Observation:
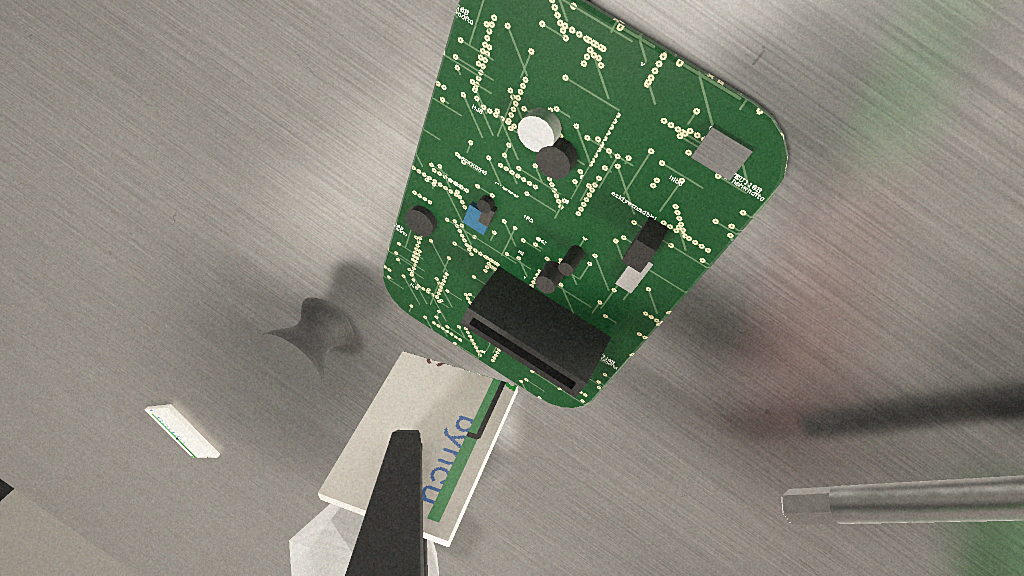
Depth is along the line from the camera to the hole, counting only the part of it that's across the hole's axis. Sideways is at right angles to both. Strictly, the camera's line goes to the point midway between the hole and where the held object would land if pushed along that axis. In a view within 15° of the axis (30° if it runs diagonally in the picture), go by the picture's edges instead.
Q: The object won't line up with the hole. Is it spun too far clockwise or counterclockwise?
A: It's spun 20° too far counterclockwise.
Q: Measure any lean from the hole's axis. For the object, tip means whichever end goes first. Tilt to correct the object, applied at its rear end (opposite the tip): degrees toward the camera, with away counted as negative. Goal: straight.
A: 2°
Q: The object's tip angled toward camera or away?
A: toward
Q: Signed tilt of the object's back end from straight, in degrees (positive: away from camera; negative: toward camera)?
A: +2°
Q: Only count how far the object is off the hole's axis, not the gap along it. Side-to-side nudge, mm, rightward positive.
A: 8.4 mm
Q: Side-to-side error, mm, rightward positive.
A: -8.4 mm
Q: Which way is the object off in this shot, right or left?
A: It's off to the left.
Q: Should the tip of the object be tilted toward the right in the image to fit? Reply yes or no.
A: yes
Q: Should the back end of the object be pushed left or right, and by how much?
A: Left, 6°
